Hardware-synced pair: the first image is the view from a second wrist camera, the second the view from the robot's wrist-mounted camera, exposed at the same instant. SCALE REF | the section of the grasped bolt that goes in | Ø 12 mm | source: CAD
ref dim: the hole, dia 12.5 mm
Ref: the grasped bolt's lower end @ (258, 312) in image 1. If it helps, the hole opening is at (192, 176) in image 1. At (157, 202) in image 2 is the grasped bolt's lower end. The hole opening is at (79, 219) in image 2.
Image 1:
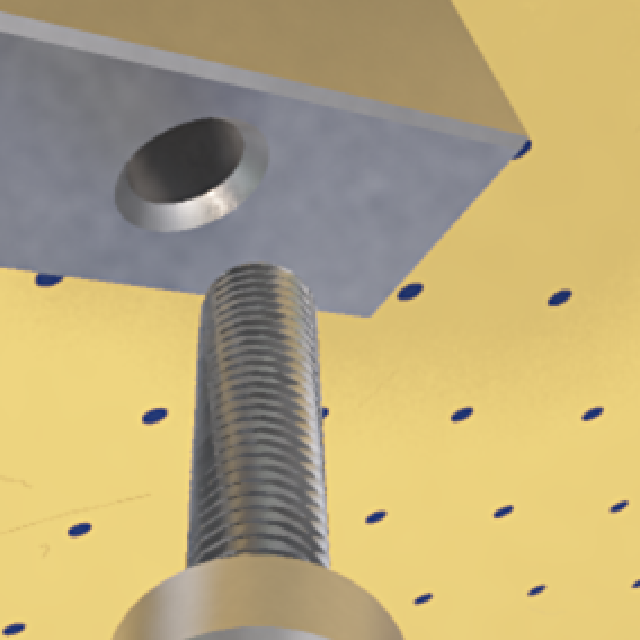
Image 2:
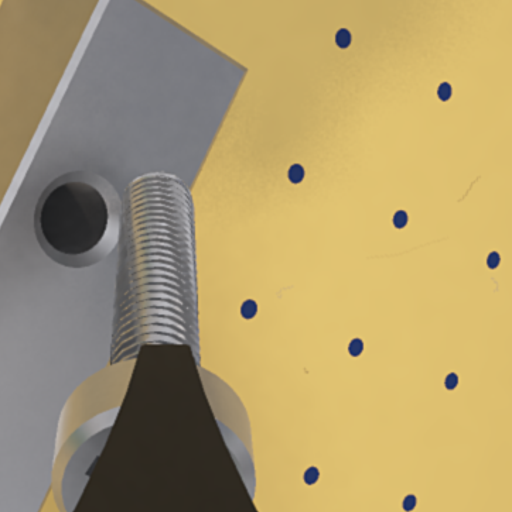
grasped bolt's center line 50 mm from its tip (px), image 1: (257, 593)
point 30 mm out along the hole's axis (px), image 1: (298, 412)
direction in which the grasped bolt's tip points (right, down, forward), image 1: [0.00, -0.51, 0.86]
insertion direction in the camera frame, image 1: [-0.34, -0.80, 0.49]
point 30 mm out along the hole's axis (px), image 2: (162, 240)
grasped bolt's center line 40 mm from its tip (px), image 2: (155, 336)
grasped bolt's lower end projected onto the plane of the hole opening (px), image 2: (125, 196)
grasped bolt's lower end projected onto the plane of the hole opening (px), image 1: (218, 224)

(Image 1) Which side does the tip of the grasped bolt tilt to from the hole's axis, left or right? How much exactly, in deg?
right, 10°

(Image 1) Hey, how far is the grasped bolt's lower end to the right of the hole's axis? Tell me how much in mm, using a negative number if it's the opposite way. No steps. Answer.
0.4

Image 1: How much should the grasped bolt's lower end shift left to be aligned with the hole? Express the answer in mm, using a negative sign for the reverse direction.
0.4

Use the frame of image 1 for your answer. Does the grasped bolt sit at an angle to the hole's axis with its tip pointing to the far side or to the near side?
far side

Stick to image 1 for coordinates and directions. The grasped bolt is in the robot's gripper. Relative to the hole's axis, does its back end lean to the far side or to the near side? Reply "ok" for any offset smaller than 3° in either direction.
near side

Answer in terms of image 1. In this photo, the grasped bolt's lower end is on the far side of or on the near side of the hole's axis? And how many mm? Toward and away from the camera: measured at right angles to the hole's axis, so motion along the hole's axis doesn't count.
far side, 9.3 mm

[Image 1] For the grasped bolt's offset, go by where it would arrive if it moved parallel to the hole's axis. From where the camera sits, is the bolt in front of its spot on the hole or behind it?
behind

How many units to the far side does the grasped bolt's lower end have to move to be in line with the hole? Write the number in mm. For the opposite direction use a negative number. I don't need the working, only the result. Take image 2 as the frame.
-7.4

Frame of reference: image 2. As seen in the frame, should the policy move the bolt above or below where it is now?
Below

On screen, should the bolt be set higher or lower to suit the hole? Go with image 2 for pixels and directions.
lower
